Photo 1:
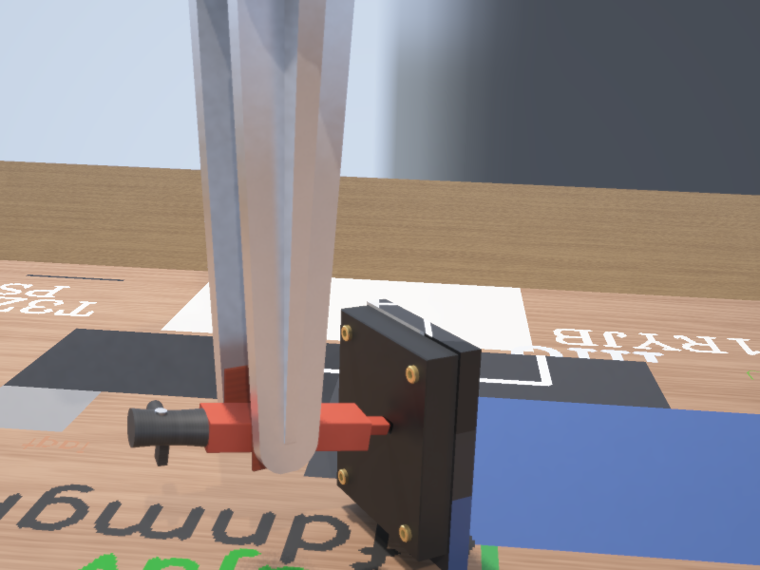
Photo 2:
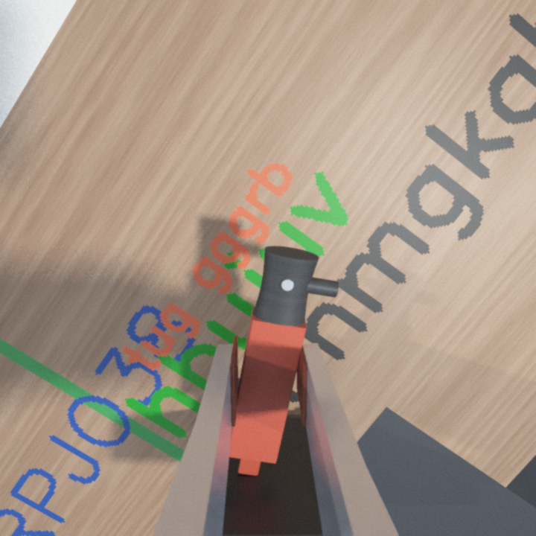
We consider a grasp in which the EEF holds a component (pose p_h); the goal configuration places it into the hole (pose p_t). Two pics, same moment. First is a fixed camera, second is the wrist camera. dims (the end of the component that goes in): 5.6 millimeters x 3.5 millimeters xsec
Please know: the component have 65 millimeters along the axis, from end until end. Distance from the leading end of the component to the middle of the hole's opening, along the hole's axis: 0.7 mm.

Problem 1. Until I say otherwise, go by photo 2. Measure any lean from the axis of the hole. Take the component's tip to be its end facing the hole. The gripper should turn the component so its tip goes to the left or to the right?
So the tip goes to the right.
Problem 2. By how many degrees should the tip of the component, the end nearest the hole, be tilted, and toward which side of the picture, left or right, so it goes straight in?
8° to the right
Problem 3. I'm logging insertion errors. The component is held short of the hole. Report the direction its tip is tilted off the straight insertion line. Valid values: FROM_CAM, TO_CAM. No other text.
FROM_CAM
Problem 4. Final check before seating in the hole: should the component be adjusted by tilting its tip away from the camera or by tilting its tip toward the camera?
It should be adjusted by tilting its tip 7° toward the camera.
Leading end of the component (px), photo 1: x=385, y=426
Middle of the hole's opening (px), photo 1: x=387, y=425
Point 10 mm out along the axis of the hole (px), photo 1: x=353, y=432
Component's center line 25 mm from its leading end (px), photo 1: x=293, y=426
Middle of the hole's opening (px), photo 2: x=248, y=472
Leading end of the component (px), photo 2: x=248, y=470
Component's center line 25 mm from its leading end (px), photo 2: x=263, y=395
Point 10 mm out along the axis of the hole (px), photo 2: x=248, y=440
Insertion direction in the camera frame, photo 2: [-0.03, 0.97, 0.22]
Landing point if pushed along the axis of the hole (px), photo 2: x=248, y=472
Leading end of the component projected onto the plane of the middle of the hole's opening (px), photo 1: x=387, y=425
